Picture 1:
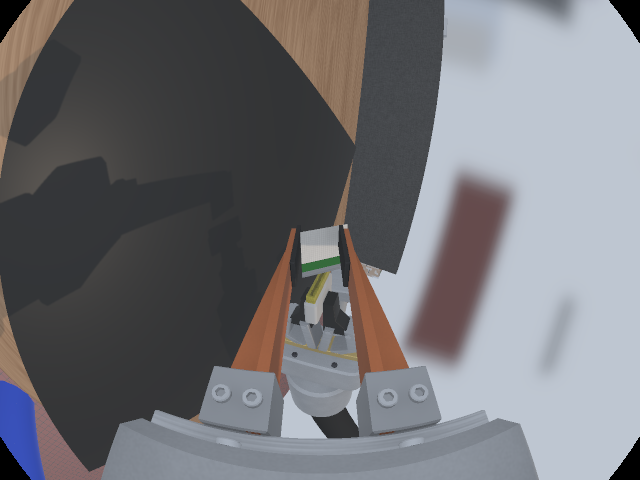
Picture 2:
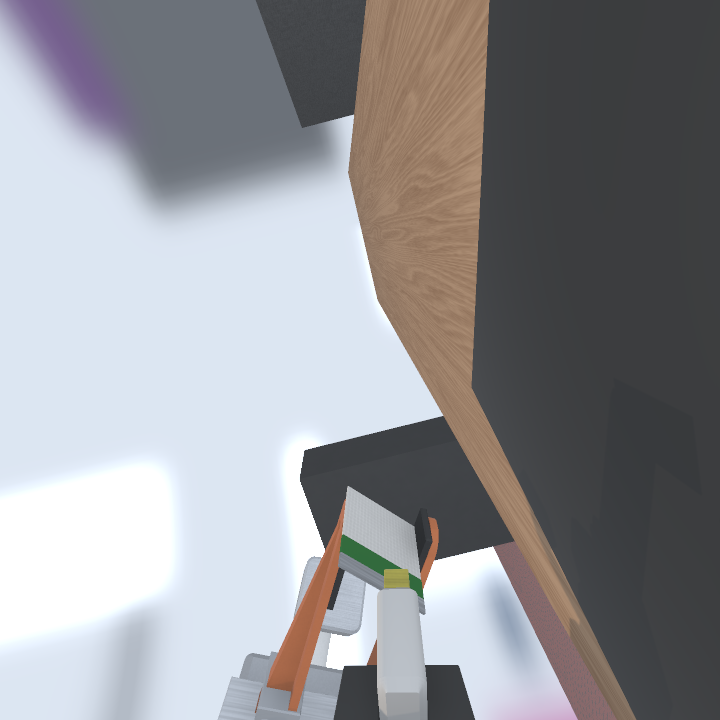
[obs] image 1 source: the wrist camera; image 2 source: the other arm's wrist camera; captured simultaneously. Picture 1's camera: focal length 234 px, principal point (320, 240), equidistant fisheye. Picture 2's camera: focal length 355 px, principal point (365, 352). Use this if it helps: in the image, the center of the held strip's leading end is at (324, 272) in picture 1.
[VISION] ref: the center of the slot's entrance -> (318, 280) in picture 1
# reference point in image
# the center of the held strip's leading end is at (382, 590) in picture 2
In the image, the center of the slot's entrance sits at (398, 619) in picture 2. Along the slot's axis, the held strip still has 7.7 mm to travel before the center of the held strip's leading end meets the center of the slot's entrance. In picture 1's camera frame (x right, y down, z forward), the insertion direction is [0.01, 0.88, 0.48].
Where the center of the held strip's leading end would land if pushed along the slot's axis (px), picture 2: (383, 619)
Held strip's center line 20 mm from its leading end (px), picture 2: (381, 531)
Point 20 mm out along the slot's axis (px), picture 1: (318, 254)
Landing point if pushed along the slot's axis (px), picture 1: (324, 281)
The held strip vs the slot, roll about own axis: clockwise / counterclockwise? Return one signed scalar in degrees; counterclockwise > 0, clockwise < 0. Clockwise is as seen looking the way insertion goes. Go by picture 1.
-50
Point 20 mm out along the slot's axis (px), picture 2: (395, 551)
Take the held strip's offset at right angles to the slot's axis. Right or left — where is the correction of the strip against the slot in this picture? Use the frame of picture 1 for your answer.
Left
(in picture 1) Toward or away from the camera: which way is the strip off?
Toward the camera
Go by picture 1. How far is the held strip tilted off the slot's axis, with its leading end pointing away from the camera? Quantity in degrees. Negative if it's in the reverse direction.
-1
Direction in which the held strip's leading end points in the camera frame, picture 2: [-0.03, 0.33, -0.94]
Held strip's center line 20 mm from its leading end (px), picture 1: (324, 244)
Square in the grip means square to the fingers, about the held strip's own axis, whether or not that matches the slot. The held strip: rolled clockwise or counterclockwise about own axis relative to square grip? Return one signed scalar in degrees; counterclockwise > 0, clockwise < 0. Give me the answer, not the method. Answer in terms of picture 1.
22
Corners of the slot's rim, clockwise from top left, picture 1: (324, 267), (326, 267), (312, 295), (309, 295)
